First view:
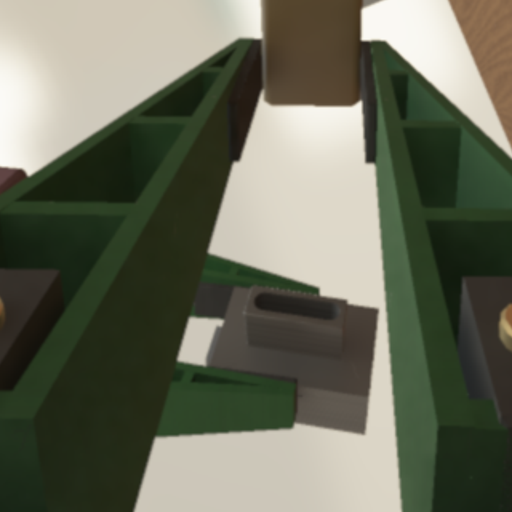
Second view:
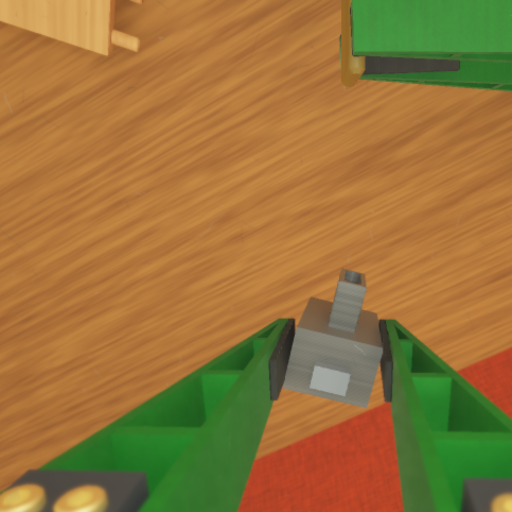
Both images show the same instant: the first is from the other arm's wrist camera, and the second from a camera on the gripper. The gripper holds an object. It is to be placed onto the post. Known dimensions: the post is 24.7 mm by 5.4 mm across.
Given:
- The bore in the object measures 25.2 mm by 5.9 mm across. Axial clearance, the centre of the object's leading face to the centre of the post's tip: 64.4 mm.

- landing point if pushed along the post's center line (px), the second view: (355, 77)
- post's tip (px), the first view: (311, 104)
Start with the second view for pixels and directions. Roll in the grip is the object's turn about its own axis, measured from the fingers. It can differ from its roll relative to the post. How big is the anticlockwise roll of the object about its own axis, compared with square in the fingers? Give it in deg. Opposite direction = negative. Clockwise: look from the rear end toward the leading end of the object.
0
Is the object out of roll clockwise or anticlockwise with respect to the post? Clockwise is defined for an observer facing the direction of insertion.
anticlockwise
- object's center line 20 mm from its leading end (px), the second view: (339, 328)
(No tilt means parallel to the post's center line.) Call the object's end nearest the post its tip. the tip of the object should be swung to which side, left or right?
left
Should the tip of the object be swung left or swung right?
It should be swung left.
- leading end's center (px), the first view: (296, 306)
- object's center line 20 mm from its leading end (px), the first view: (297, 345)
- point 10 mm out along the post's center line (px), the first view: (311, 139)
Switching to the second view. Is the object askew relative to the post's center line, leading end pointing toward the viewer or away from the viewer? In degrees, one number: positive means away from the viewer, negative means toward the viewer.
3
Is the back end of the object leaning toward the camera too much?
Yes
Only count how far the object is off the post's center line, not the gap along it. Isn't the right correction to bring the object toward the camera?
No
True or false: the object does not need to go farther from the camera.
False
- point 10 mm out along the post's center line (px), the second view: (352, 114)
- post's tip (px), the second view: (352, 80)
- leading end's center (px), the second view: (353, 276)
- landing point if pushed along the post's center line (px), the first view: (293, 104)
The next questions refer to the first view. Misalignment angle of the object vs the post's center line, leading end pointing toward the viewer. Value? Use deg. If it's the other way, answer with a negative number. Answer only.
14
